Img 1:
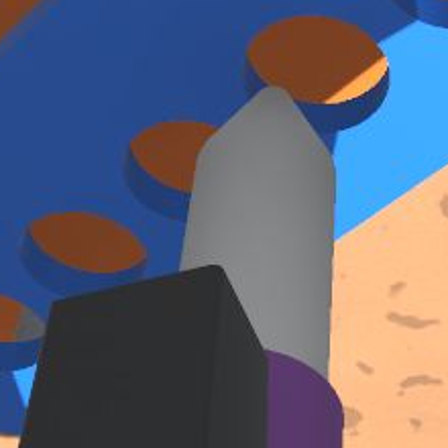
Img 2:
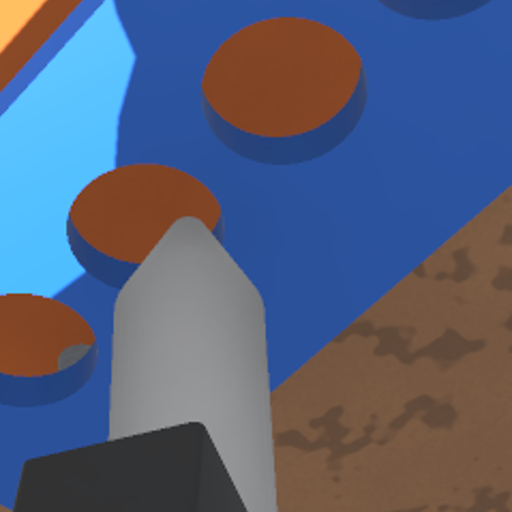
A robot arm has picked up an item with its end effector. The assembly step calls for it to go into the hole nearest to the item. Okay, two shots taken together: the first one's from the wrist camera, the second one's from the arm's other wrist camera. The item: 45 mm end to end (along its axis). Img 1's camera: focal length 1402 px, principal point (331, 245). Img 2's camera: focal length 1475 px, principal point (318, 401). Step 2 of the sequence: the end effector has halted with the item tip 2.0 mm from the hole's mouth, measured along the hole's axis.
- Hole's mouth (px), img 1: (315, 76)
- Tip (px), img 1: (273, 99)
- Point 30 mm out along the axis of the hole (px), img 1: (285, 337)
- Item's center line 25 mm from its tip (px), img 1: (253, 301)
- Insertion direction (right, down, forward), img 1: [0.06, -0.71, 0.70]
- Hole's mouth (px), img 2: (146, 230)
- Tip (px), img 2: (188, 230)
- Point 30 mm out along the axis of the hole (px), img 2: (154, 488)
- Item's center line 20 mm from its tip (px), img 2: (190, 405)
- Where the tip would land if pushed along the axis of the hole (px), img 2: (187, 216)
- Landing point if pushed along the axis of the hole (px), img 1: (275, 85)

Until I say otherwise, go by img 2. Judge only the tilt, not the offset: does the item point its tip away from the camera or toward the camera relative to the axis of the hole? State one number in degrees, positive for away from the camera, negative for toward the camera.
-3

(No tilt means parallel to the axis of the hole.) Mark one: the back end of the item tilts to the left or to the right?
left

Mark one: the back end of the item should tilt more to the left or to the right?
right

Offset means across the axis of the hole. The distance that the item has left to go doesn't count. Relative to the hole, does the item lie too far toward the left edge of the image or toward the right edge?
It lies too far toward the right edge.

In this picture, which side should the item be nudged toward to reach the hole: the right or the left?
It should be nudged toward the left.

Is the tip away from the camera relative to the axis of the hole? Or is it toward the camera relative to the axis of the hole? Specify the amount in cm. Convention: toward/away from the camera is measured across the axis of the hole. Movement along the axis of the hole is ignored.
Toward, 0.12 cm

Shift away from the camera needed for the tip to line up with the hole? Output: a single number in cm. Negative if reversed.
+0.12

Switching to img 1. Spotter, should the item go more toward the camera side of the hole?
Yes

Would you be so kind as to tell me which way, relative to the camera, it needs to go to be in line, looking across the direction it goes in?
Toward the camera
